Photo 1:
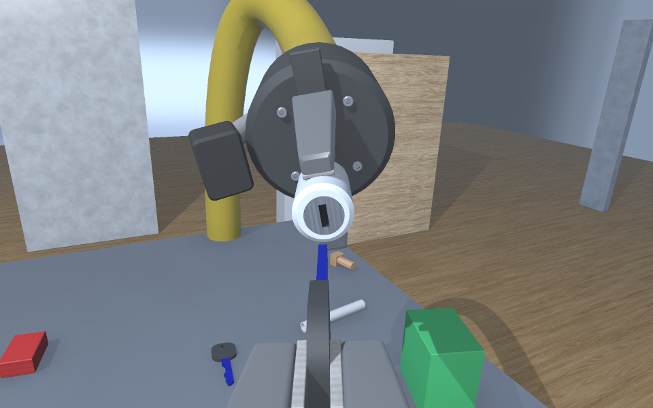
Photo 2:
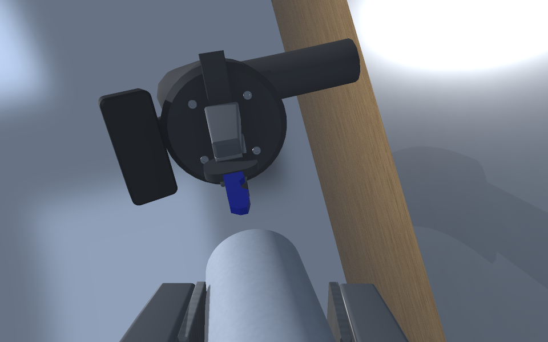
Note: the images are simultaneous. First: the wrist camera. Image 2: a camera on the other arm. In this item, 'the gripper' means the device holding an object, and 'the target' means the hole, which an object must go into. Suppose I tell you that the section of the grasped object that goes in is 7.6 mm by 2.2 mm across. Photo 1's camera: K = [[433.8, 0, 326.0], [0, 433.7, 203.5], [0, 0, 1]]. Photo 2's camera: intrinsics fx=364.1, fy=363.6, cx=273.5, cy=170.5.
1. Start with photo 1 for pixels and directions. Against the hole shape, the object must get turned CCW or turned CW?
CCW

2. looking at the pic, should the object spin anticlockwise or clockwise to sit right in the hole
anticlockwise

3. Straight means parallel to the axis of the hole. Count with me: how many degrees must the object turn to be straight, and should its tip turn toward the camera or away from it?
2 degrees, toward the camera.

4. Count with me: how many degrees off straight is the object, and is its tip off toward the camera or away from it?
2 degrees, away from the camera.

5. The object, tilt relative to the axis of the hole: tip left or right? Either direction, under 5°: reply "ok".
ok

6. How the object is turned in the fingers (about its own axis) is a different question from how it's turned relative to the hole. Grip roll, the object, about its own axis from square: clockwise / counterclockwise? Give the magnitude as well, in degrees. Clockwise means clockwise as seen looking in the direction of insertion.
0°
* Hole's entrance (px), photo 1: (324, 215)
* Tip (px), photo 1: (323, 253)
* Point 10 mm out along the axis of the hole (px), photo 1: (323, 226)
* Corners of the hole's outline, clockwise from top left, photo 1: (318, 205), (325, 204), (329, 226), (322, 227)
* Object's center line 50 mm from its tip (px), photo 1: (319, 379)
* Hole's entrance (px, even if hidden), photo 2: (255, 268)
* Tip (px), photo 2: (243, 211)
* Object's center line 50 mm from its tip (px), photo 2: (229, 161)
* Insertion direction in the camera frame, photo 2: [0.16, 0.32, -0.93]
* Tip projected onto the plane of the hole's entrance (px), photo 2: (255, 267)
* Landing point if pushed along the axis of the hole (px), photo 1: (323, 215)
